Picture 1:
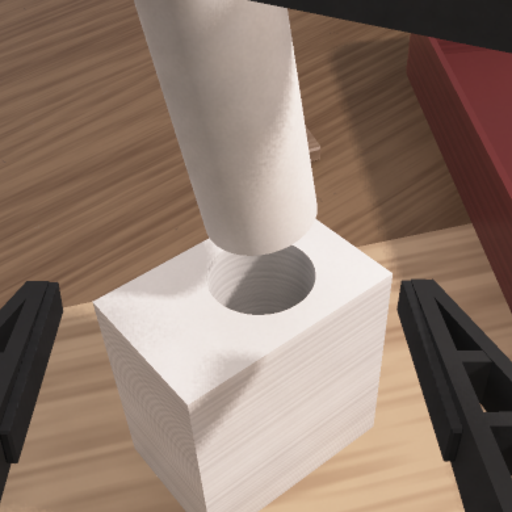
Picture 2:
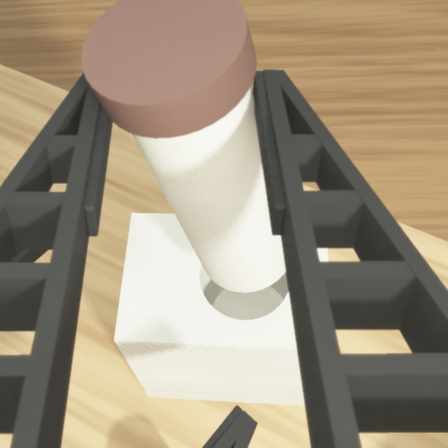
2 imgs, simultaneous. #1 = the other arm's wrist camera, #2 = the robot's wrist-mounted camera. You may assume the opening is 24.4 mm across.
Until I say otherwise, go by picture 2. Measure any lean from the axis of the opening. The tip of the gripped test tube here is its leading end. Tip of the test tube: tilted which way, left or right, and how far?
7.9° to the right
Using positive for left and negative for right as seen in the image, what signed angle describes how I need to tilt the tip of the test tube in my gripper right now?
7.9°
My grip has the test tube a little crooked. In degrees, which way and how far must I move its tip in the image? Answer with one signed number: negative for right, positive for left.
7.9°
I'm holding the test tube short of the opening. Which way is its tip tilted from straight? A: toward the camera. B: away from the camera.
A
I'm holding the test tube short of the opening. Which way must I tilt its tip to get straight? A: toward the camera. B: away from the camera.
B
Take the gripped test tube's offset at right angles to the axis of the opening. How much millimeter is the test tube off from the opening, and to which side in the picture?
1 mm to the right
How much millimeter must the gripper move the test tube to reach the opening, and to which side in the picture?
1 mm to the left
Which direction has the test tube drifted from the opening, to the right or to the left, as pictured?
It has drifted to the right.
